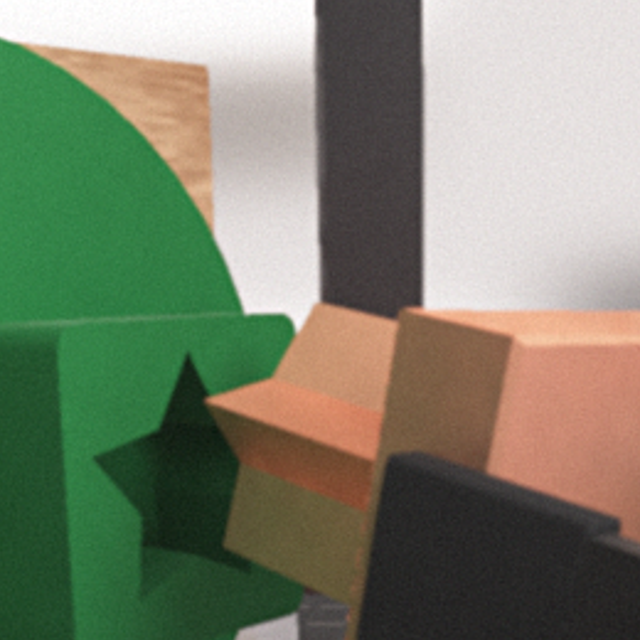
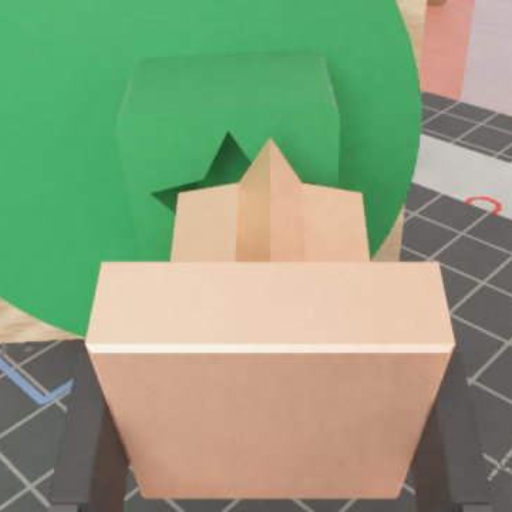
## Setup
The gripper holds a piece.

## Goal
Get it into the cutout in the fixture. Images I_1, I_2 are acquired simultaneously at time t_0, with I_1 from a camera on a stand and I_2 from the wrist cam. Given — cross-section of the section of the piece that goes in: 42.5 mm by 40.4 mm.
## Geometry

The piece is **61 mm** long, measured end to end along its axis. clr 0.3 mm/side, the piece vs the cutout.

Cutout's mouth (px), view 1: (193, 484)
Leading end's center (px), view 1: (291, 434)
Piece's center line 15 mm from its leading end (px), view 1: (355, 457)
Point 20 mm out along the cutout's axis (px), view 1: (276, 493)
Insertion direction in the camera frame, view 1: [-0.69, -0.12, 0.72]
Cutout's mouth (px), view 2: (235, 212)
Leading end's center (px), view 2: (270, 212)
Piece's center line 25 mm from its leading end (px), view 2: (270, 291)
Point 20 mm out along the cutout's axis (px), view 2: (235, 255)
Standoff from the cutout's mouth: 15 mm
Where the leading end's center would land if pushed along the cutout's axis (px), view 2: (267, 181)
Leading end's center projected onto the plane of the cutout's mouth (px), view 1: (229, 430)
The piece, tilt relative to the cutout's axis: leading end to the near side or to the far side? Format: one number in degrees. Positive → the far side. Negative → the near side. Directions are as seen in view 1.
1
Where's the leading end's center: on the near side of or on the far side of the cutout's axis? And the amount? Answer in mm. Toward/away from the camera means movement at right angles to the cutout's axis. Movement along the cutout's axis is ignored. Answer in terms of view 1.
7 mm to the far side
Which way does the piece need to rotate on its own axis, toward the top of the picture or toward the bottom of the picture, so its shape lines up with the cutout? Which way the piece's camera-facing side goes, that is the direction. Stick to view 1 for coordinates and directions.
Down
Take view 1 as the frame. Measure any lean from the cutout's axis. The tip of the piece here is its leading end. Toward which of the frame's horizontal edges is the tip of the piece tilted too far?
Toward the top edge
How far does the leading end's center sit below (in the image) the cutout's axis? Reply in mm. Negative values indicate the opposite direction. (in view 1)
-10
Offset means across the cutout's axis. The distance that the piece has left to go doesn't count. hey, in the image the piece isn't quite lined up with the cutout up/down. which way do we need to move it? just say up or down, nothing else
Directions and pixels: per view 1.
down
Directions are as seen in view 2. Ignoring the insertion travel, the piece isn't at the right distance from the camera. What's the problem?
It's too close to the camera.
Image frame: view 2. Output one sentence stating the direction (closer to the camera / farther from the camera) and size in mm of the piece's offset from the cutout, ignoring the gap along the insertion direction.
The piece is 9 mm closer to the camera.
